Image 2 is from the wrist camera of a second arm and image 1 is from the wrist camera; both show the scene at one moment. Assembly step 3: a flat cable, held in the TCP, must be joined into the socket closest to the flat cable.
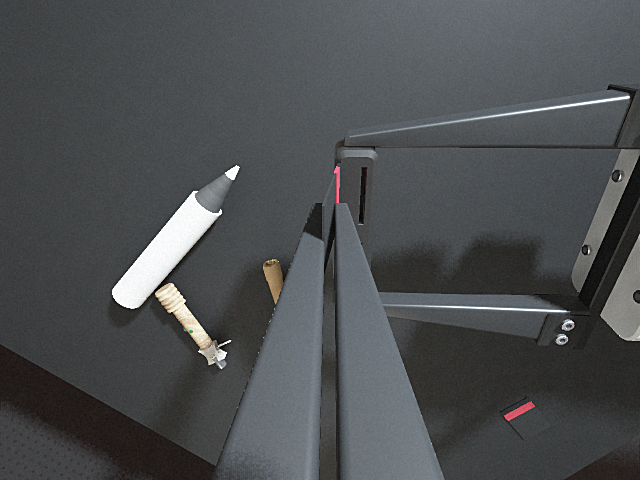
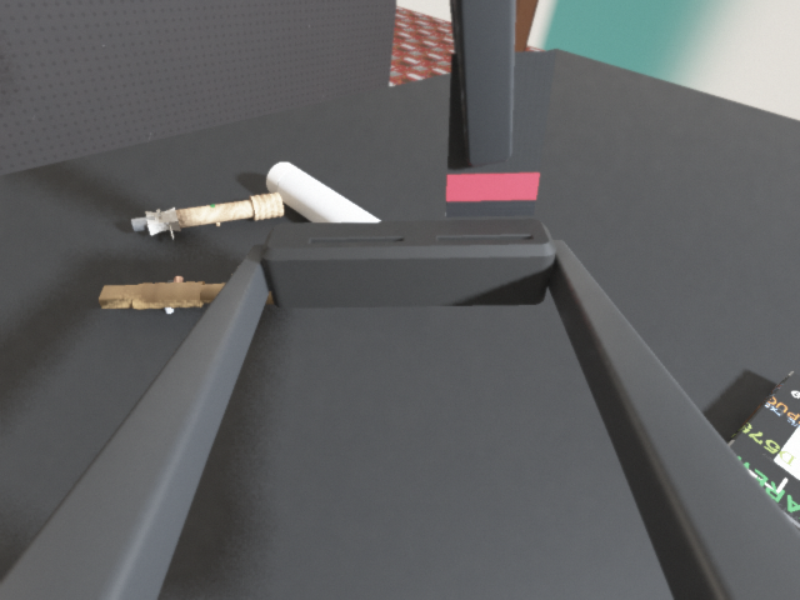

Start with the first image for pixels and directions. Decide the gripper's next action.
Tilt the flat cable's rear end 8° right, pivoting on its tip. Move the flat cable 7.8 mm right and 3.3 mm away from the camera. Then slide it straight in.
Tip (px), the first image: (338, 192)
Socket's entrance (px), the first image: (362, 197)
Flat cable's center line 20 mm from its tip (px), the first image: (330, 218)
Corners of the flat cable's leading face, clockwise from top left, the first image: (337, 162), (341, 162), (339, 219), (336, 219)
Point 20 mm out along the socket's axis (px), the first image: (367, 223)
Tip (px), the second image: (489, 215)
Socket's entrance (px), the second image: (484, 237)
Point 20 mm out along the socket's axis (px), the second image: (494, 150)
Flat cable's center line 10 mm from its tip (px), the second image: (493, 173)
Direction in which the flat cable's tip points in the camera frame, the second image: [0.02, 0.84, 0.54]
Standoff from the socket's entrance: 0.8 mm
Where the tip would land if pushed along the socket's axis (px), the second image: (489, 218)
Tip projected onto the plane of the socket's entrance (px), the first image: (338, 191)
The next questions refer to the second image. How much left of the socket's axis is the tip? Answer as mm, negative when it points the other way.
-0.5
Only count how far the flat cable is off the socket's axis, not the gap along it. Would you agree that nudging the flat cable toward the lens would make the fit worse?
No
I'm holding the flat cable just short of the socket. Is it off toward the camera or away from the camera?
It's off away from the camera.
